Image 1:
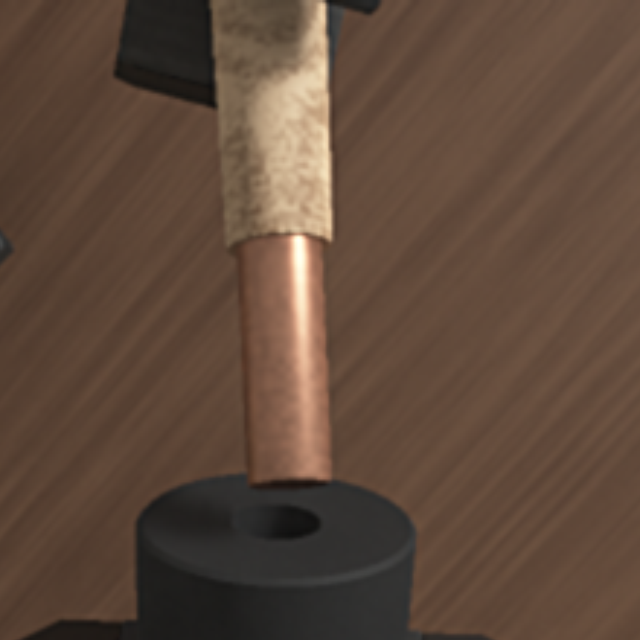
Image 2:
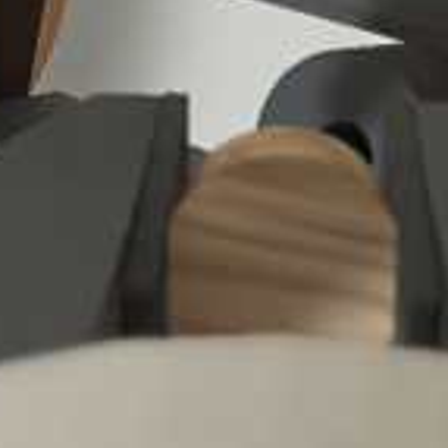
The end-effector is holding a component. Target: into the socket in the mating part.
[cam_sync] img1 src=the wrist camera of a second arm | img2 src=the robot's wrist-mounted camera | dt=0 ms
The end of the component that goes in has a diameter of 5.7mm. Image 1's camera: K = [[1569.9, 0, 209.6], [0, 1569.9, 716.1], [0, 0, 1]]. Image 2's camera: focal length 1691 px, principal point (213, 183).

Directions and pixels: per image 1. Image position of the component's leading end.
(289, 484)
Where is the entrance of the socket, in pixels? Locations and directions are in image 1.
(276, 521)
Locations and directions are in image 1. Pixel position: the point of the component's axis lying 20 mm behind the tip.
(276, 189)
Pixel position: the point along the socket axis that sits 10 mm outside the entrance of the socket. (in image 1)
(281, 385)
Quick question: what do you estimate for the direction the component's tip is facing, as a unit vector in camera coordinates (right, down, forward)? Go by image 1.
[0.04, 1.00, 0.01]
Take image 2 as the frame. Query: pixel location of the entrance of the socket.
(342, 154)
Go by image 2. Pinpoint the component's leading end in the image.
(285, 156)
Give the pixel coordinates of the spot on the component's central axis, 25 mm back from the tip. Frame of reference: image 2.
(283, 203)
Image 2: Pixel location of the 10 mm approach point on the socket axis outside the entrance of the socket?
(289, 166)
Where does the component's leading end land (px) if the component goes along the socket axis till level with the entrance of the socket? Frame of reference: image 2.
(307, 151)
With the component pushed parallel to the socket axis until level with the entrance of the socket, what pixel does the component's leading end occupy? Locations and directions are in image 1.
(286, 542)
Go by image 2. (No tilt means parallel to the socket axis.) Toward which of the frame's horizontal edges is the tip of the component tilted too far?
Toward the top edge
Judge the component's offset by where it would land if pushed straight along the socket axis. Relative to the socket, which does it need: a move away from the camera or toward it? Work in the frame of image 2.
toward
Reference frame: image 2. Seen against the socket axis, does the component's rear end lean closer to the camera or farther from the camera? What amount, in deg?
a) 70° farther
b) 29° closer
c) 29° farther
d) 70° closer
b
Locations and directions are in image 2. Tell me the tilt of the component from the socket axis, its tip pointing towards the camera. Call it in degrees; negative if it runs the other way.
-29
